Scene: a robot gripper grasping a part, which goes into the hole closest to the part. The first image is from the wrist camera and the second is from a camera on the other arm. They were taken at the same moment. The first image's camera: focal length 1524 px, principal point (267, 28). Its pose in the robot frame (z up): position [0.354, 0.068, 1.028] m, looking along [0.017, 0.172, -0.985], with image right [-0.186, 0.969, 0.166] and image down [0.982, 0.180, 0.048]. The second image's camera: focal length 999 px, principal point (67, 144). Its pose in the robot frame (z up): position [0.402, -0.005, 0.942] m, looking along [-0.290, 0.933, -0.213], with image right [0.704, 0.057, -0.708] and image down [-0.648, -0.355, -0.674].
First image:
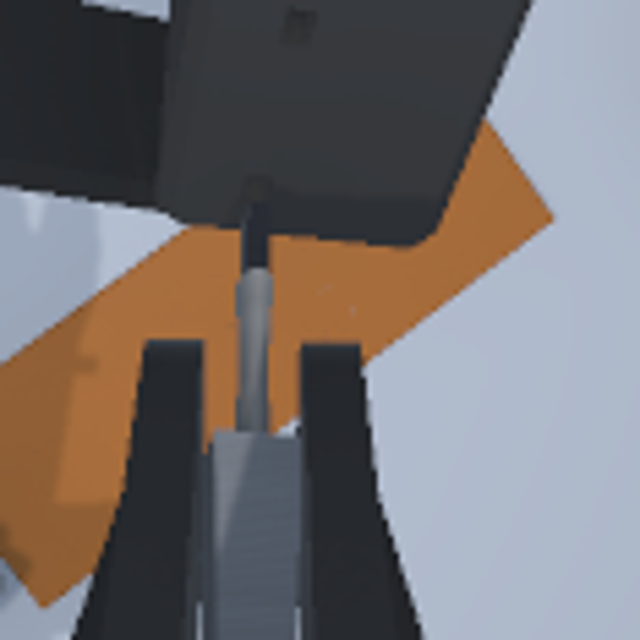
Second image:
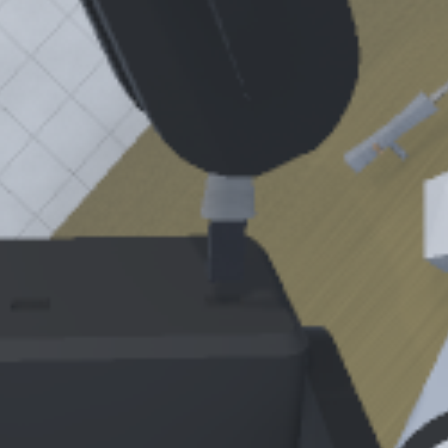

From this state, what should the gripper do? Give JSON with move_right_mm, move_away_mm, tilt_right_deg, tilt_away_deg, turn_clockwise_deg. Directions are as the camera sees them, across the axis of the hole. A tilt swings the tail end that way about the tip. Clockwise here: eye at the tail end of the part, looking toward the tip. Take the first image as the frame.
{"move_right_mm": 0.0, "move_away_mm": 0.1, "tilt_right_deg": 0, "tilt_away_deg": 0, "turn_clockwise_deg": 0}

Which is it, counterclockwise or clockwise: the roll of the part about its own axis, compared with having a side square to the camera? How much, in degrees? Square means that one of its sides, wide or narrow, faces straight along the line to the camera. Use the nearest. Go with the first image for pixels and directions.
Hard to tell from this view: somewhere between 14° clockwise and 37° counterclockwise. I'd look again from closer, or from another side.

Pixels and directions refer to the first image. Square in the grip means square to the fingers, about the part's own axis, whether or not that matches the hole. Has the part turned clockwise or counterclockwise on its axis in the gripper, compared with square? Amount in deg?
Hard to tell from this view: somewhere between 27° clockwise and 4° counterclockwise. A closer look or another angle would help.

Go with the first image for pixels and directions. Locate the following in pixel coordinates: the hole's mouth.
(256, 189)

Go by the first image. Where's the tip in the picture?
(255, 214)

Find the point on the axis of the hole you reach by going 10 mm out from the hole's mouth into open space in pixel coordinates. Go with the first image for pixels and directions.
(253, 283)

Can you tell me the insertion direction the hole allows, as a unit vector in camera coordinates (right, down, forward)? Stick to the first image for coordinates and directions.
[0.01, -0.73, 0.68]

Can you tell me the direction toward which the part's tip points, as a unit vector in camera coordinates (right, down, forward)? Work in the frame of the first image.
[0.01, -0.73, 0.68]

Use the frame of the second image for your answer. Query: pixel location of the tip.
(224, 277)

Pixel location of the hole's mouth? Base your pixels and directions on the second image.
(223, 300)

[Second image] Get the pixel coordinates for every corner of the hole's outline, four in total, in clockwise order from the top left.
(203, 295), (240, 295), (244, 306), (206, 306)

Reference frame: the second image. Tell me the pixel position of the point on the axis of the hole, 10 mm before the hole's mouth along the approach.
(228, 218)

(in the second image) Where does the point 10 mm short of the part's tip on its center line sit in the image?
(229, 194)

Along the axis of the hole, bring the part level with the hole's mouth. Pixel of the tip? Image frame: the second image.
(223, 300)

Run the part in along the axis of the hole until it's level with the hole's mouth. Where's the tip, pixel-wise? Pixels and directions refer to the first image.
(256, 188)
